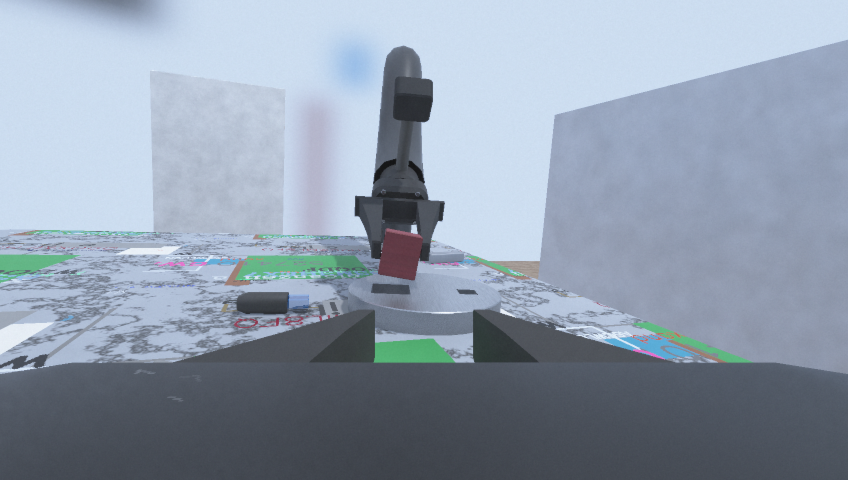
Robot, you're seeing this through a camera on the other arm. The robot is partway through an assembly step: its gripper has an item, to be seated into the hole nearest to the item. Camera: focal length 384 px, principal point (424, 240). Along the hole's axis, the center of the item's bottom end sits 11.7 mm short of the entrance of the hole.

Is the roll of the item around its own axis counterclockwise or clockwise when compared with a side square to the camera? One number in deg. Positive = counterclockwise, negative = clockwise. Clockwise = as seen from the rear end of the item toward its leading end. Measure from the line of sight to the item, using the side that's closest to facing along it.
4
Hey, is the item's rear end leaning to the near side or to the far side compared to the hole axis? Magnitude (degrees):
2° to the far side
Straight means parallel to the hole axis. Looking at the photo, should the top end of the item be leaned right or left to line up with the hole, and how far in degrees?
Left, 8°
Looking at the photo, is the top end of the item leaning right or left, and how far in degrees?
Right, 8°
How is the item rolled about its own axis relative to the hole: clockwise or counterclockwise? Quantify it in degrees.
1° counterclockwise
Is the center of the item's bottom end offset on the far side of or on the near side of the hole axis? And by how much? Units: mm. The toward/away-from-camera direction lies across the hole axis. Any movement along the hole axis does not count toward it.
Unclear from this view: somewhere between 6 mm to the near side and 8 mm to the far side. I'd look again from closer, or from another side.
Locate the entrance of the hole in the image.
(390, 288)
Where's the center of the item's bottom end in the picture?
(395, 274)
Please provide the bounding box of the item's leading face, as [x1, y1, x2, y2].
[378, 268, 413, 280]
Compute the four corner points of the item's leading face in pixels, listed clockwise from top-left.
(379, 268), (411, 274), (413, 280), (378, 274)
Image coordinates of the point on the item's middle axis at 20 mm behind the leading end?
(400, 250)
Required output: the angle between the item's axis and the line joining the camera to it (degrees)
80
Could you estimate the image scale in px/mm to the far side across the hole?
0.3
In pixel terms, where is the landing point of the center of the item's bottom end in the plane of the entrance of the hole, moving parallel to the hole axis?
(395, 288)
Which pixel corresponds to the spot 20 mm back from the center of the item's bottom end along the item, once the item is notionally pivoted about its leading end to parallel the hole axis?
(397, 250)
